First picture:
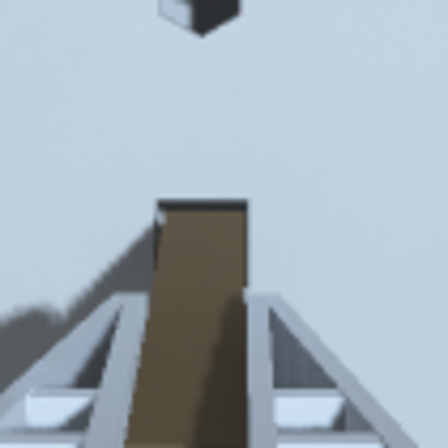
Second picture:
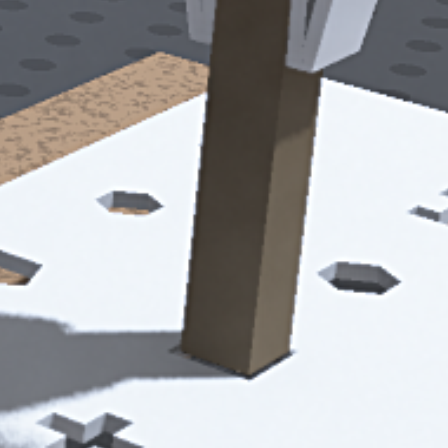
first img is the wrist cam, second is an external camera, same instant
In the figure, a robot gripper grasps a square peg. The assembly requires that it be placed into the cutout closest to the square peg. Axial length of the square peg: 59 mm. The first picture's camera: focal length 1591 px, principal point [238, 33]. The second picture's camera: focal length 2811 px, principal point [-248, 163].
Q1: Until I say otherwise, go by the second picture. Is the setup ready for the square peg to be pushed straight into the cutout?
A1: Yes. It's lined up and straight, so slide it straight in.
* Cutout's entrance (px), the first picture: [201, 244]
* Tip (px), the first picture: [205, 248]
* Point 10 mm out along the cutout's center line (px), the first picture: [199, 273]
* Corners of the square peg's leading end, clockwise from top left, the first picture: [165, 210], [245, 210], [244, 286], [166, 286]
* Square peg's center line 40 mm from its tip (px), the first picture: [194, 394]
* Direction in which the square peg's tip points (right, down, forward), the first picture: [0.00, -0.15, 0.99]
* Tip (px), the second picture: [234, 352]
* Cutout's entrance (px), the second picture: [233, 351]
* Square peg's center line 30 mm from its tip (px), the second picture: [265, 73]
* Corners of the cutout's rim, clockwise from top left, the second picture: [170, 351], [218, 324], [295, 351], [248, 379]
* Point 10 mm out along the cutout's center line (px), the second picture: [243, 261]
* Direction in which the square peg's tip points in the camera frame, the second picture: [-0.04, 0.93, 0.37]
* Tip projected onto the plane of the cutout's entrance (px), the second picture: [234, 353]
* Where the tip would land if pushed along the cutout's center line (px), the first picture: [205, 247]
